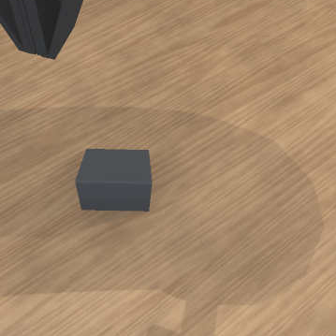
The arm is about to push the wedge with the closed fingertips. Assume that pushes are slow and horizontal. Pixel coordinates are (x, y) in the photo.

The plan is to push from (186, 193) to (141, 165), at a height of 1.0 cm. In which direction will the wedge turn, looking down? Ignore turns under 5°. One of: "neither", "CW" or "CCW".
CCW
